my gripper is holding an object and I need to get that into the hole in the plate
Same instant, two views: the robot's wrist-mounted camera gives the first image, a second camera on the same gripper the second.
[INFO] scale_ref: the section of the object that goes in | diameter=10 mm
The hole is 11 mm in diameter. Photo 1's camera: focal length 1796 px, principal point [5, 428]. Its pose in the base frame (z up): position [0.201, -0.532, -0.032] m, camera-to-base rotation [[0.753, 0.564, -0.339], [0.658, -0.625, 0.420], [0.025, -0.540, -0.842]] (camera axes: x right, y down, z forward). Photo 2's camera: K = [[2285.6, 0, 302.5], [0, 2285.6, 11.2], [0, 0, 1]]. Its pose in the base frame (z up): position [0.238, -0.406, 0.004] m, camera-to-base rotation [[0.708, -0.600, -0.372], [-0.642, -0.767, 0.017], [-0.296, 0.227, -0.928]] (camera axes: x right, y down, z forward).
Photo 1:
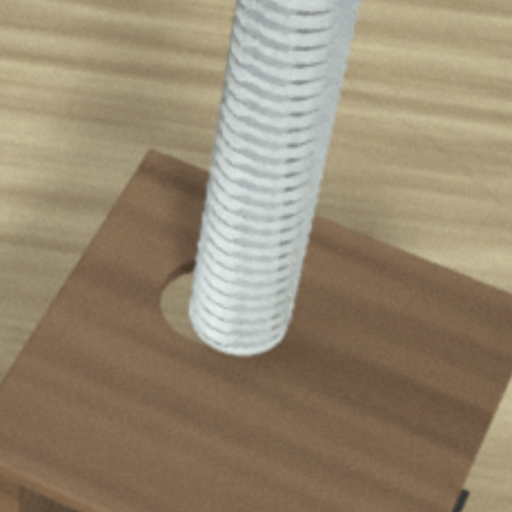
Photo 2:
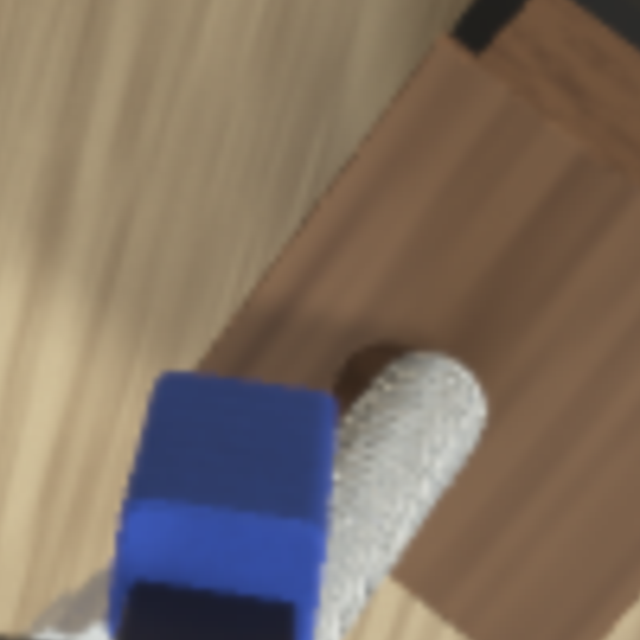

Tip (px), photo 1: [238, 318]
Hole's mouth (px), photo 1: [213, 301]
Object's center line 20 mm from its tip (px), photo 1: [264, 177]
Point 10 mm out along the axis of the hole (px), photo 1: [226, 239]
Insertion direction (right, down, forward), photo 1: [-0.03, 0.54, 0.84]
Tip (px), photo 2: [432, 403]
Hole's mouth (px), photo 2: [392, 401]
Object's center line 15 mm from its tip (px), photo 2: [377, 476]
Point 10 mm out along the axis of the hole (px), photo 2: [362, 447]
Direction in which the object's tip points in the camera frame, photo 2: [0.34, -0.23, 0.91]
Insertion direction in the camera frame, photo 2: [0.30, -0.23, 0.93]
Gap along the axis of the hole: 2.7 mm
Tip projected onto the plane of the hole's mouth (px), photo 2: [439, 392]
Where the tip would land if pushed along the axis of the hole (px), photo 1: [235, 334]

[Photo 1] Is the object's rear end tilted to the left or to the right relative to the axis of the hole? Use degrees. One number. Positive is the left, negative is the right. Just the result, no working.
1

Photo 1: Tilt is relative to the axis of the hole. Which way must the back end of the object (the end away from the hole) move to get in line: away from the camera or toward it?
Toward it

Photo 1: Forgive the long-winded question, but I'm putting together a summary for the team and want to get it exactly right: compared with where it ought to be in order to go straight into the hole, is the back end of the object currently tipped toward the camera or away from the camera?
Away

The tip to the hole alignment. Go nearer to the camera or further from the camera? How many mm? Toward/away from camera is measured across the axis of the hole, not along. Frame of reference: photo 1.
3.5 mm further

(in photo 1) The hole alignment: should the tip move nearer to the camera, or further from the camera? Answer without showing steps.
Further

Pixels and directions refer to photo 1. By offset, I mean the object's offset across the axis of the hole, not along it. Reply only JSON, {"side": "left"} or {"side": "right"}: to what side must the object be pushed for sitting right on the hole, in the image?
{"side": "left"}

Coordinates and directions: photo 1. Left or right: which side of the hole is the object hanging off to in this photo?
right

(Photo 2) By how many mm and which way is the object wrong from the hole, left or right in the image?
4.2 mm right

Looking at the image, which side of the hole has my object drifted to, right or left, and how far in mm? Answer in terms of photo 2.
Right, 4.2 mm
